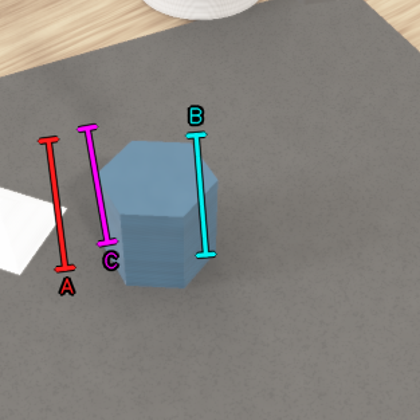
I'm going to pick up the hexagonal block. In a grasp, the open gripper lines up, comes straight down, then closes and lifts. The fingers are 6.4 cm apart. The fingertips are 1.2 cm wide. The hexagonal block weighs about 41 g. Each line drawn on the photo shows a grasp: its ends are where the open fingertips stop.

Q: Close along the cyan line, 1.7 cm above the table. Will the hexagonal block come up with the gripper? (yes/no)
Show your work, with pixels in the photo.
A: Open fingertips: (196, 135) and (205, 254)
Way in: clear.
The fingers overlap it by 2.1 cm from their tips.
They only catch its edge, so the first finger pushes it aside.
Answer: no
